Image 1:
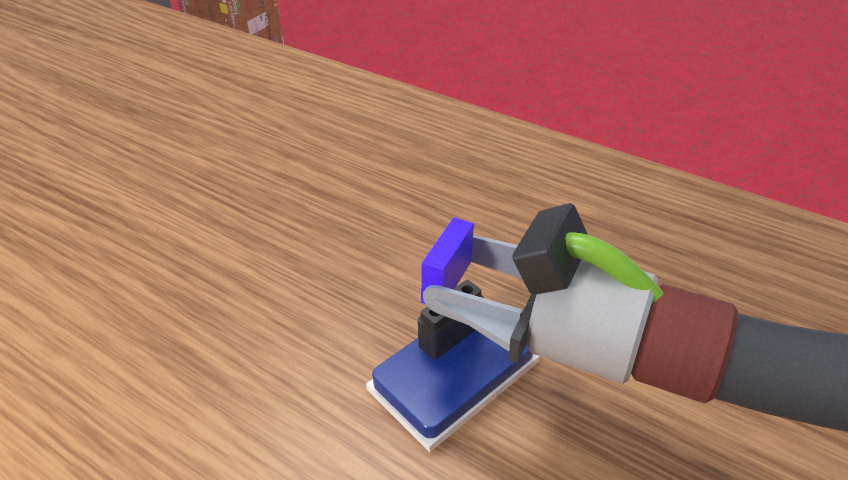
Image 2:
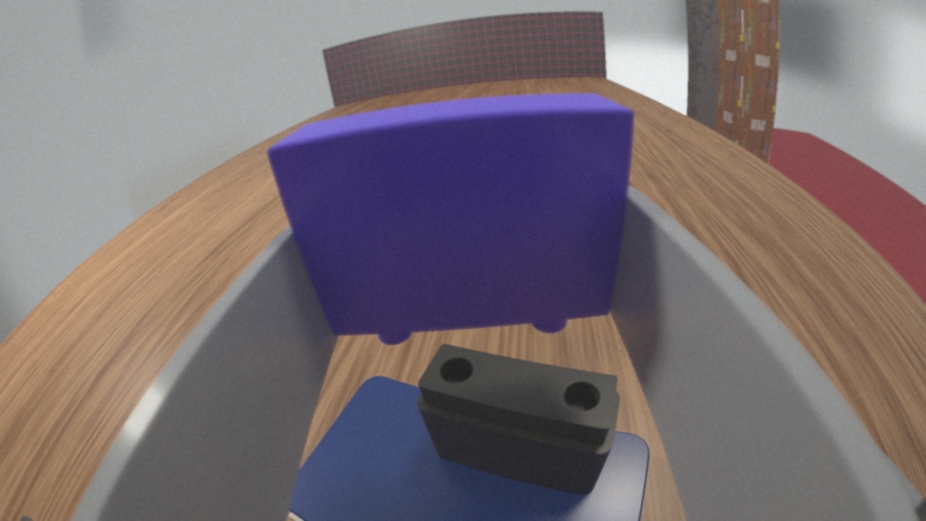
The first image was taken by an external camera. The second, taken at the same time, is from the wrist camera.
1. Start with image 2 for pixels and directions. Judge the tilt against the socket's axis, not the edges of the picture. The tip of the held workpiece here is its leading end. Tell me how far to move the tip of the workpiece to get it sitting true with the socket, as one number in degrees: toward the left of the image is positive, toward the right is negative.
-2°
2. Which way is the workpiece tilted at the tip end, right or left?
Left
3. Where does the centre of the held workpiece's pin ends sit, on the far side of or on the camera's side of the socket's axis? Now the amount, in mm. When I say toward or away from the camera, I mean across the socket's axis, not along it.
0 mm
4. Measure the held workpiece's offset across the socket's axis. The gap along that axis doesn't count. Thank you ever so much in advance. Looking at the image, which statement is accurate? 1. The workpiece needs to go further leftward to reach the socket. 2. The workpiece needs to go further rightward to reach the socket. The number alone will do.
2
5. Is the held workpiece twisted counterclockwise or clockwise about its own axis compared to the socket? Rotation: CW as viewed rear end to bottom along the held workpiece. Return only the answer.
Counterclockwise
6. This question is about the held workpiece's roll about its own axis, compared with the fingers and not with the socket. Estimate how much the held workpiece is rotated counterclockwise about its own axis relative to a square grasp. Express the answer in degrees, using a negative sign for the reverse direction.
0
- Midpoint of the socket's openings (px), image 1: (451, 300)
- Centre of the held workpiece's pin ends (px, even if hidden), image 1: (446, 289)
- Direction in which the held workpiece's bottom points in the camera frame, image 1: [-0.01, 0.76, 0.65]
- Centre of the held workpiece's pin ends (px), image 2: (471, 329)
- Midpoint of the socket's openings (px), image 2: (517, 383)
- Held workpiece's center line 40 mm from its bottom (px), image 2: (446, 116)
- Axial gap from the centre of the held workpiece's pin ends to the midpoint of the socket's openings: 18 mm
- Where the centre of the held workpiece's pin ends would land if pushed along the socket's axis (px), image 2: (480, 386)
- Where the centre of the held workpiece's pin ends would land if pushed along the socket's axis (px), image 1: (446, 308)
